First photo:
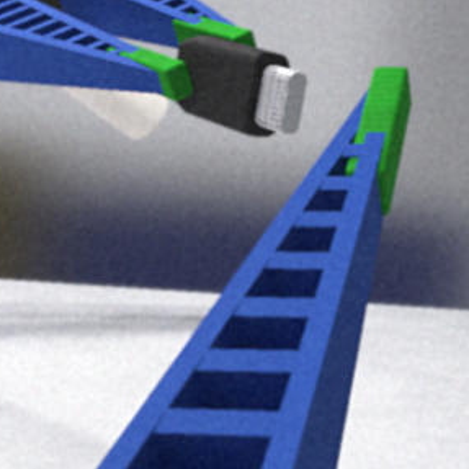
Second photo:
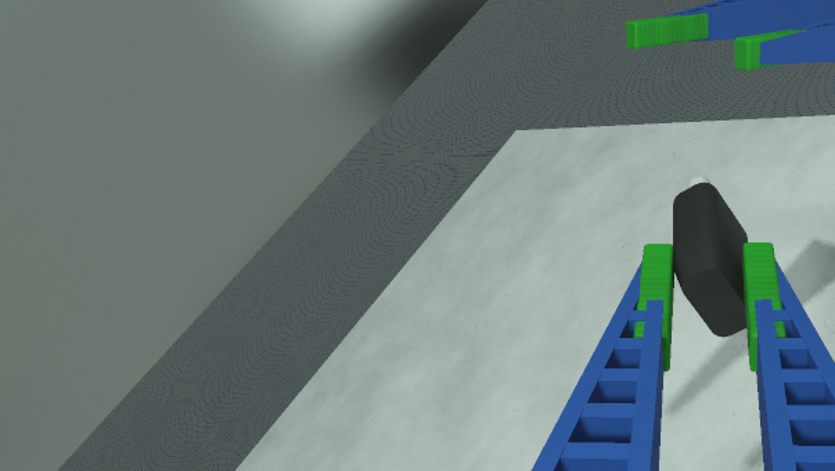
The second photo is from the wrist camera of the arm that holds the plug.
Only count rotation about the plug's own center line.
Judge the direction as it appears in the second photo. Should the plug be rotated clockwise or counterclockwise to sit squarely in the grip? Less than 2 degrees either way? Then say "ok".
clockwise
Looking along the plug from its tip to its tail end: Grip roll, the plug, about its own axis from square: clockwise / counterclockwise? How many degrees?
clockwise, 30 degrees
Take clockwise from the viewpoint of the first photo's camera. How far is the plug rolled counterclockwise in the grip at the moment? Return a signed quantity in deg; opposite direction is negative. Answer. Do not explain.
-30
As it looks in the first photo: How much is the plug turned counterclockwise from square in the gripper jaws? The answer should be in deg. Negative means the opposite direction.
-30
